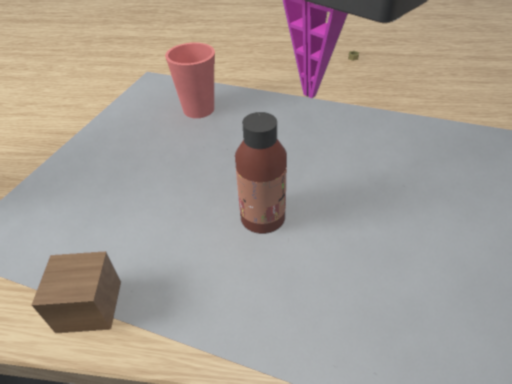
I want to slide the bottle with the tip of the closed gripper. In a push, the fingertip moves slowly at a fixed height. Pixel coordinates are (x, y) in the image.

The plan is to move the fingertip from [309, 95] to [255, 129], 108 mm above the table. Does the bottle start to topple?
Yes
